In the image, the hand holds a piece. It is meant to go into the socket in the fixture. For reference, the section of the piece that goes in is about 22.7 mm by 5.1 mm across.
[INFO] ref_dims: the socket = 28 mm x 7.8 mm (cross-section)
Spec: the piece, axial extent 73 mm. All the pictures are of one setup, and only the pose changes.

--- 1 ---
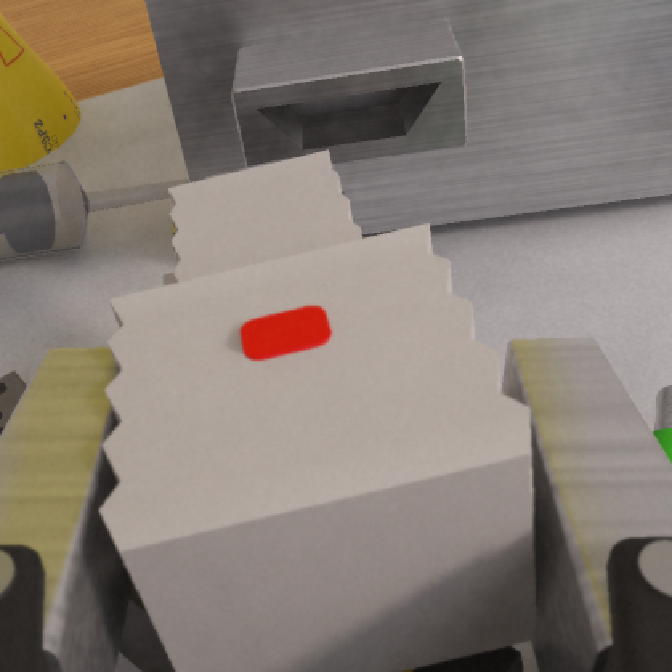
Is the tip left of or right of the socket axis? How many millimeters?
Left, 14.9 mm
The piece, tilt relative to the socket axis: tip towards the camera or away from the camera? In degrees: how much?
Away, 1 degree
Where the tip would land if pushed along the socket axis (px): x=254, y=136

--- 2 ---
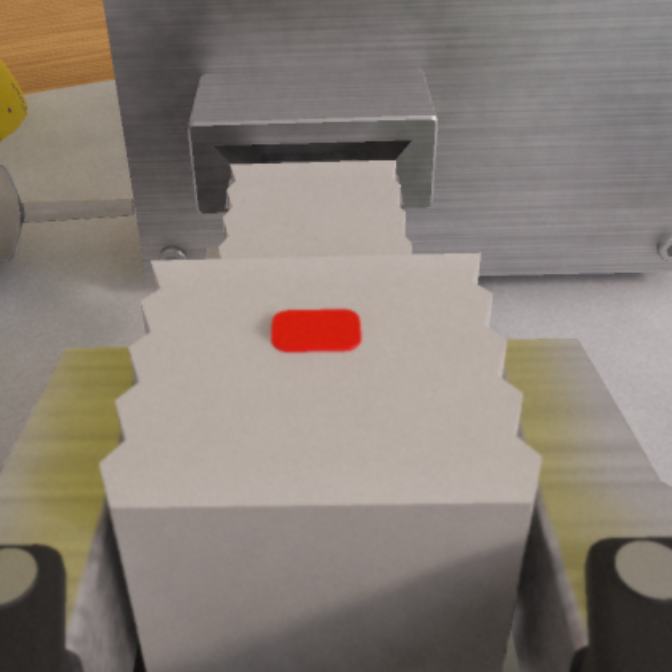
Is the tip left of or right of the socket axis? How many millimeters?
0.0 mm
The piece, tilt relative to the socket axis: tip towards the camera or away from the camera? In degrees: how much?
0 degrees
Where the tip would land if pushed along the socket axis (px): x=313, y=167

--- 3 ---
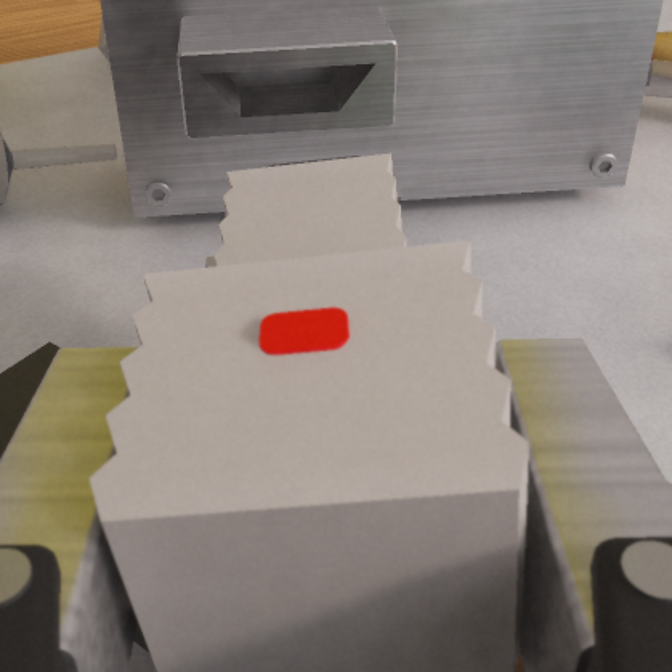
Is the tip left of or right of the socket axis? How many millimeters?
Right, 1.6 mm
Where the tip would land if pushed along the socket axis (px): x=301, y=106
